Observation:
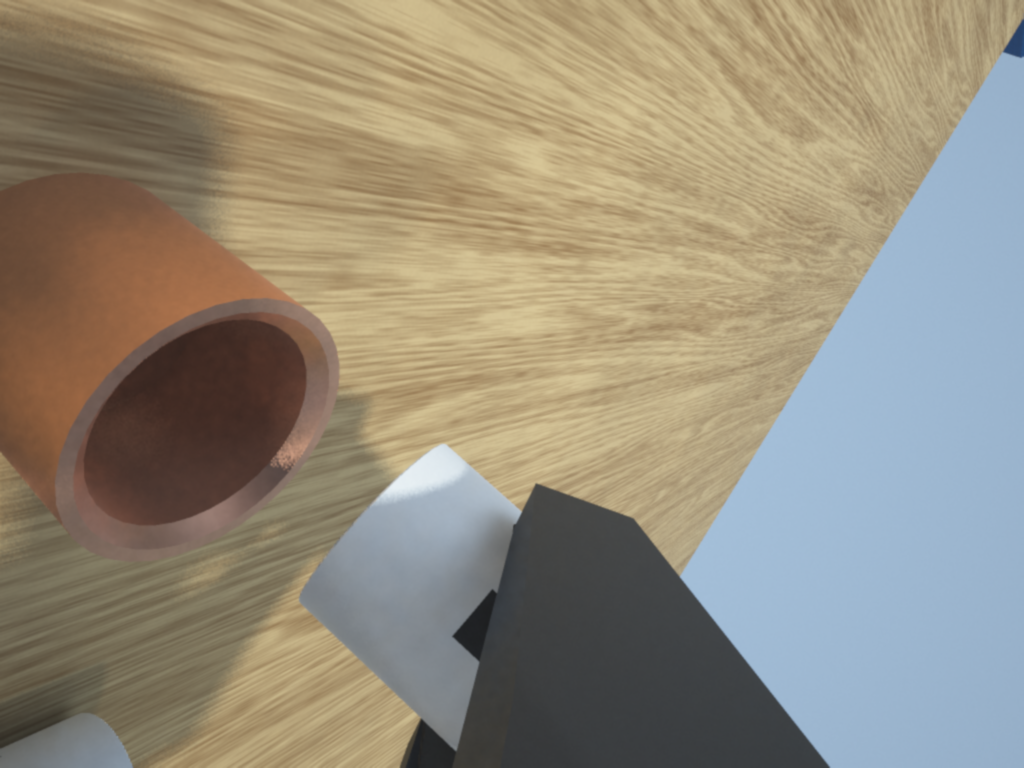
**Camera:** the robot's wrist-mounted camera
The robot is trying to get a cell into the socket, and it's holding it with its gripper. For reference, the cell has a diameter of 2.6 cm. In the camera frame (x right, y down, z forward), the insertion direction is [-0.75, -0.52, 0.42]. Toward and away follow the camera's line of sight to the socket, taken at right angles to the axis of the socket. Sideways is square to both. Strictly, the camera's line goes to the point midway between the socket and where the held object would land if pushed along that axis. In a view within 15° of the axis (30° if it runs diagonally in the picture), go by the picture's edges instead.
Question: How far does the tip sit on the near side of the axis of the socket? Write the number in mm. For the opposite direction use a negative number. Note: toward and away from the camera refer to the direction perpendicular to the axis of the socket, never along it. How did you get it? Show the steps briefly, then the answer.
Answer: Tip at (374, 519), socket at (217, 435)
Gap along the axis ≈ 15.3 mm
Pushed straight in, it lands at (297, 452)
Its miss has a component of 68.3 px to the far side
Scale that way ≈ 4.82 px/mm
Offset = 68.3 / 4.82 = 14.2 mm
=> -14.2
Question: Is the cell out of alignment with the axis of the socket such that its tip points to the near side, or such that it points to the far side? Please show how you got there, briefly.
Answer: If it were straight, the cell would be seen about 63° from end-on
It's seen about 82° from end-on
Its back end leans 82 - 63 = 19° to the far side, so its tip points to the near side
=> near side
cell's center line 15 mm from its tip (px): (463, 601)
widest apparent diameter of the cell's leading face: 215 px
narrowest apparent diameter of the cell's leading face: 27 px
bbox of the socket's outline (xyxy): [93, 328, 315, 535]
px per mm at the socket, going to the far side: 5.6
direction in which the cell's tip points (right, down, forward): [-0.75, -0.65, 0.12]
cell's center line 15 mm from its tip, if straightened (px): (459, 595)
